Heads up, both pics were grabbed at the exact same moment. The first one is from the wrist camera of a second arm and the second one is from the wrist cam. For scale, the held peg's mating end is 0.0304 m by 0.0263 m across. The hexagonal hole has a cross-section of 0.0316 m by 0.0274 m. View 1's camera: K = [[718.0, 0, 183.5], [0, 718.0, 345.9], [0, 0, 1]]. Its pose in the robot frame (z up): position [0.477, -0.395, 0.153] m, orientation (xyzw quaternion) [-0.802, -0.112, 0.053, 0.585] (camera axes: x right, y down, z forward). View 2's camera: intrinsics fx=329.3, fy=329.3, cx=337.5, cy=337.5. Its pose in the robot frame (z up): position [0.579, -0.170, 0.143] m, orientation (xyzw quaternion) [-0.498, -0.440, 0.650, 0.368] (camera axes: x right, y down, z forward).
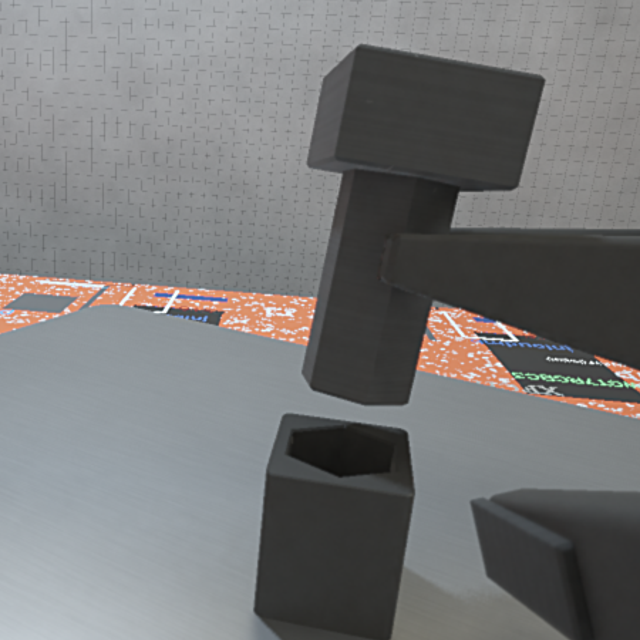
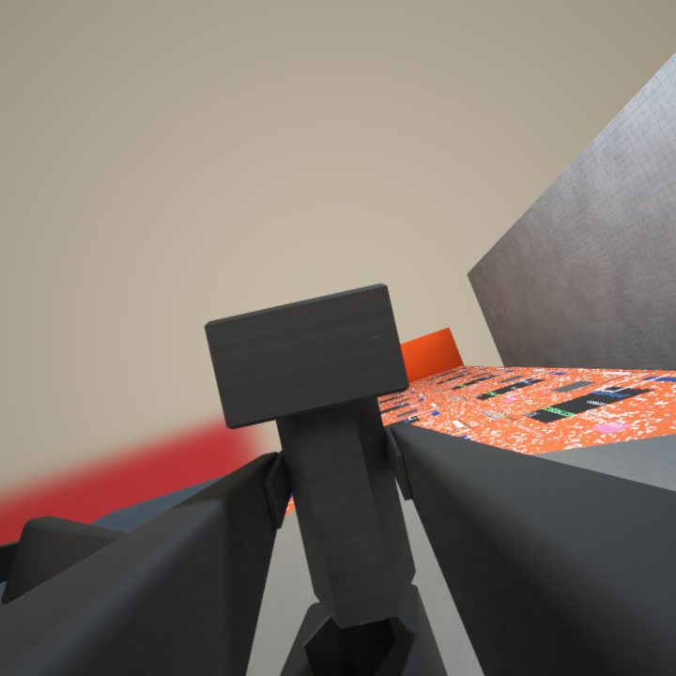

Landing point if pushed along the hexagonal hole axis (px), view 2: [381, 633]
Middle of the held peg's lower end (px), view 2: [365, 586]
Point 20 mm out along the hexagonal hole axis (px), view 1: [350, 378]
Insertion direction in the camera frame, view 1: [-0.05, 0.95, 0.31]
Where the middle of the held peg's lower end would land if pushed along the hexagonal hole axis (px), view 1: [346, 435]
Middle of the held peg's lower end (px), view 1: [352, 391]
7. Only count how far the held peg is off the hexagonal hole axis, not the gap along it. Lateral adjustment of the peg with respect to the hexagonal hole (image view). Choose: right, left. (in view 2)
Left
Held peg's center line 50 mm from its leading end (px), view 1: [393, 206]
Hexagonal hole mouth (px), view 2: [351, 636]
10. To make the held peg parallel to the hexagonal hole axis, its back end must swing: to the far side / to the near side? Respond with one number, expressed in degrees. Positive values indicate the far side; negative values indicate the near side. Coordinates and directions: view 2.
8
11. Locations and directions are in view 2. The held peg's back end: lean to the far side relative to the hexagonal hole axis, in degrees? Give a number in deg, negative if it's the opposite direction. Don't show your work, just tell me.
-8
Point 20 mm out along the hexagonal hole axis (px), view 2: [329, 567]
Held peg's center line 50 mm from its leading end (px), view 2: [328, 419]
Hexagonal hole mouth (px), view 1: [341, 449]
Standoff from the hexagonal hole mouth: 13 mm
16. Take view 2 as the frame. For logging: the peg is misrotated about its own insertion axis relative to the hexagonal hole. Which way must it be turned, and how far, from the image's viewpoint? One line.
clockwise 12 degrees
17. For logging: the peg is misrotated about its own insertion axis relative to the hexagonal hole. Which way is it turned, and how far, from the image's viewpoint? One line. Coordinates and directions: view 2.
counterclockwise 12 degrees
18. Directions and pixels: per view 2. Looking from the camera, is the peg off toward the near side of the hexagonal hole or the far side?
Near side
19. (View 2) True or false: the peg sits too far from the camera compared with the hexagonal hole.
False
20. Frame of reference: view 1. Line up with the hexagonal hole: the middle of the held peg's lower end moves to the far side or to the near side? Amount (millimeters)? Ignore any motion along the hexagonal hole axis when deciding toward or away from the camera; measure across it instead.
Near side, 9 mm
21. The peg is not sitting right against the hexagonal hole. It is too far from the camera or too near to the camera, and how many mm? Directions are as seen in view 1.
Too far from the camera, by 9 mm.
